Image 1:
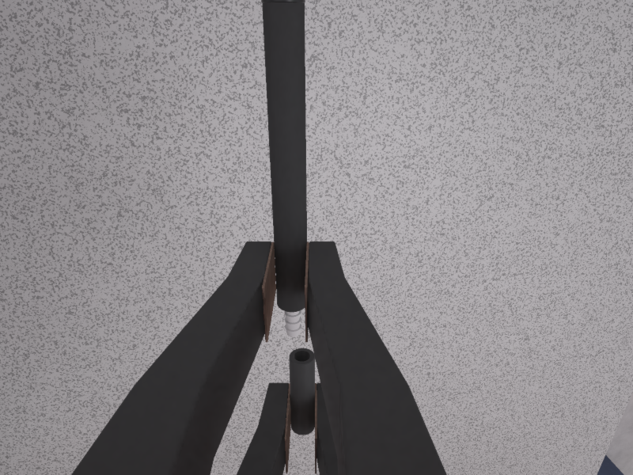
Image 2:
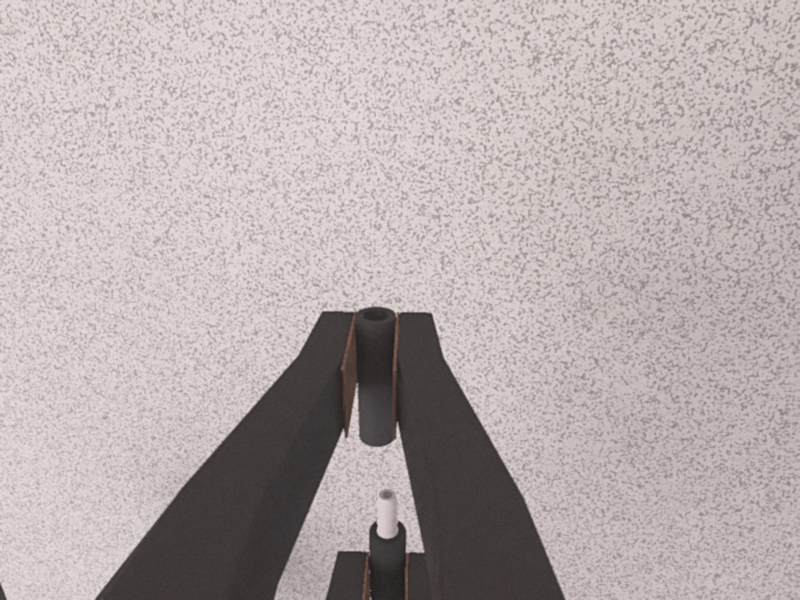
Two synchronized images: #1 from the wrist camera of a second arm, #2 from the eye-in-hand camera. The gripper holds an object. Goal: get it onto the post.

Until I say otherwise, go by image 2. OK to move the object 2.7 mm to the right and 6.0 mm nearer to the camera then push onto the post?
Not yet. Tilt the object's rear end 3° further from the camera, pivoting on its leading end. Then make that move, and guide it straight on.
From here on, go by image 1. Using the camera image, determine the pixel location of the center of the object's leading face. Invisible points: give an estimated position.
(302, 355)
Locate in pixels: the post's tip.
(293, 332)
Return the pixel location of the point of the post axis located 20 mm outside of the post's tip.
(294, 371)
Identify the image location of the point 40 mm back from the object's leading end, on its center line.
(303, 425)
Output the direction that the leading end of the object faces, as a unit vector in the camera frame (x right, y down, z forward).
[0.00, -0.91, -0.41]
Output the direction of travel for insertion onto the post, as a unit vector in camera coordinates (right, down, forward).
[0.00, -0.89, -0.45]
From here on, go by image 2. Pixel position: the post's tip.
(387, 494)
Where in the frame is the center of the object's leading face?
(377, 435)
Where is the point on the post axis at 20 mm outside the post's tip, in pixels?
(386, 439)
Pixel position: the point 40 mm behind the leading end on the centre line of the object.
(375, 315)
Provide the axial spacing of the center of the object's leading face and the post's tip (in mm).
17.0 mm
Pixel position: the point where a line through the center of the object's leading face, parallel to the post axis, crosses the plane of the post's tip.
(378, 481)
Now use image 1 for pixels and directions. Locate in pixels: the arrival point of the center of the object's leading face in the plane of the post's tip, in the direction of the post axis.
(301, 323)
